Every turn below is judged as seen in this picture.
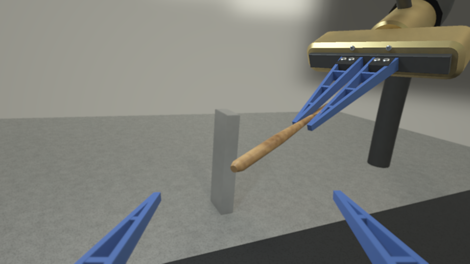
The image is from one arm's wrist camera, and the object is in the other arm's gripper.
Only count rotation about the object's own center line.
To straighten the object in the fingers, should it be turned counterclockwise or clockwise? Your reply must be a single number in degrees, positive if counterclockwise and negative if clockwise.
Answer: -27

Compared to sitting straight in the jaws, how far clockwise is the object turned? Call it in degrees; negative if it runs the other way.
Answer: -27
